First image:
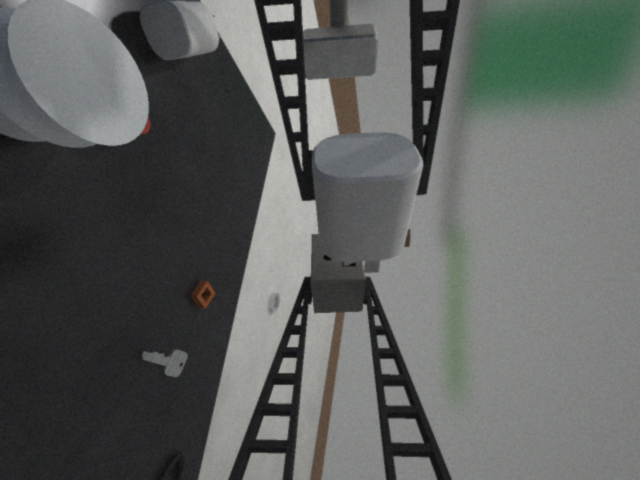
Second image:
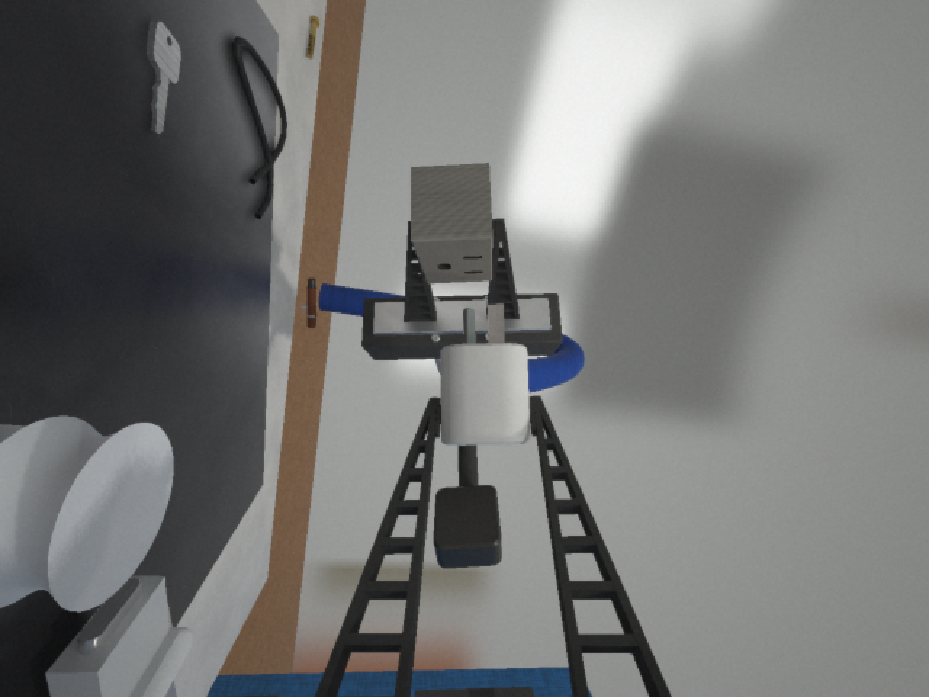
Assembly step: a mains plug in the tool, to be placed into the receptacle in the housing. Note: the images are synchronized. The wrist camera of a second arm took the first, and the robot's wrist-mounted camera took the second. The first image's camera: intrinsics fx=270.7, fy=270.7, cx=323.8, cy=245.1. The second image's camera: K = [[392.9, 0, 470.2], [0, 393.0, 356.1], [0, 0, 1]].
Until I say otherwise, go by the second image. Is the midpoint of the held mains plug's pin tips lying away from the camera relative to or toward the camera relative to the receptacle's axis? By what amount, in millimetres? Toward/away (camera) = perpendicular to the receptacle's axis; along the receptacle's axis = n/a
Away, 15.5 mm
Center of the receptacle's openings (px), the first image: (338, 256)
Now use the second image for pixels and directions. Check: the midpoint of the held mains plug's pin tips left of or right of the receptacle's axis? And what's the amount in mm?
Right, 8.7 mm
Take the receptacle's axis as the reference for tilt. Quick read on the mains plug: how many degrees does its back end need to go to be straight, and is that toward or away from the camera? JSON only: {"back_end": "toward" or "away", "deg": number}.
{"back_end": "toward", "deg": 3.4}
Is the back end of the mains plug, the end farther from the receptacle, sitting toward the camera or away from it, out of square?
Away from it
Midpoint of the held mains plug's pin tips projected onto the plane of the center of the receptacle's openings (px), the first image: (357, 278)
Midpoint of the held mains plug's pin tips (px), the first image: (358, 261)
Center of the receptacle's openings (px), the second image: (459, 265)
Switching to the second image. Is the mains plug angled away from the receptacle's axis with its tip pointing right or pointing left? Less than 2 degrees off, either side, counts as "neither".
neither
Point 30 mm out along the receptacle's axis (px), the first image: (338, 211)
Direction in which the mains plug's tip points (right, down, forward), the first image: [0.05, 0.69, 0.73]
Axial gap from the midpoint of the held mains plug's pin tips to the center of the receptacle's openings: 12.3 mm
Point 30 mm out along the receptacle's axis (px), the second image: (461, 341)
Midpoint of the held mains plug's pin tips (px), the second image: (482, 308)
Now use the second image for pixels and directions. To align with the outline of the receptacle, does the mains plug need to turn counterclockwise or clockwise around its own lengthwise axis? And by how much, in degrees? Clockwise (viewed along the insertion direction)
Counterclockwise, 0.3 degrees
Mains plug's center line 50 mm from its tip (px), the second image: (485, 430)
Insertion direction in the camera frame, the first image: [0.04, 0.73, 0.68]
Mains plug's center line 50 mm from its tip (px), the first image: (364, 165)
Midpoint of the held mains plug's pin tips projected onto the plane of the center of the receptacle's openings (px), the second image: (481, 281)
